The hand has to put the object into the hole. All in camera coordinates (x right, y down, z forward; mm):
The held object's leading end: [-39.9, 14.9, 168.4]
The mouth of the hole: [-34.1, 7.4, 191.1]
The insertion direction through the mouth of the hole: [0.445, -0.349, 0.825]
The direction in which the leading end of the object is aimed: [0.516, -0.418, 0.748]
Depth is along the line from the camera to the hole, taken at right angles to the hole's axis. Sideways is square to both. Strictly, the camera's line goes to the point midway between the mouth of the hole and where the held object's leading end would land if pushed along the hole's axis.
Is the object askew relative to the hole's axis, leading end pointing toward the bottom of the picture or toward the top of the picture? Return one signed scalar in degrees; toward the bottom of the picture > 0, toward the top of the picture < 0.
-1
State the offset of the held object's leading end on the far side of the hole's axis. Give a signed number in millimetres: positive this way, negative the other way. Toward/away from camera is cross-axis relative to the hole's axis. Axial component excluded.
-5.4
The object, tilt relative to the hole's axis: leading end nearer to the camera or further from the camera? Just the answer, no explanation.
nearer
